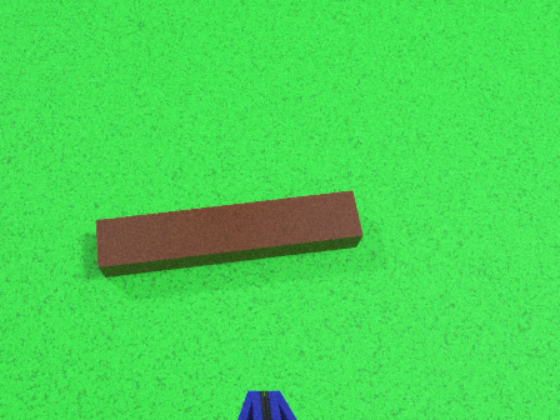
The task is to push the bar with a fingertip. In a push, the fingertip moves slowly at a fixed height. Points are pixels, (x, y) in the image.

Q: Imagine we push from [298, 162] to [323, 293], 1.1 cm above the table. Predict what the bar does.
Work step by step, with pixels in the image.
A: In the image, it goes mostly down.
The center of mass is at [228, 234].
The push's line passes right of the center of mass.
Pushing down, right of the center of mass, turns it clockwise.
Answer: It slides, and turns clockwise by about 45° (seen from above).
